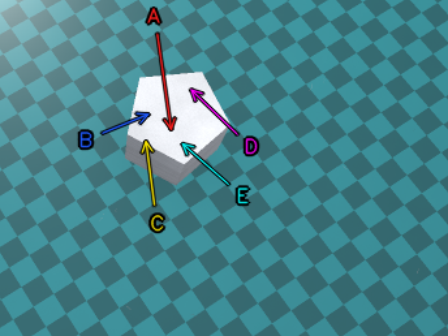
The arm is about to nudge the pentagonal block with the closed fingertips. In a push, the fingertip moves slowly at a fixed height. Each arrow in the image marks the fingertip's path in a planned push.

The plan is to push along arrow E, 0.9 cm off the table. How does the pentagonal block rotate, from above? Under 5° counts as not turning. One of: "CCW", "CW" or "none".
none
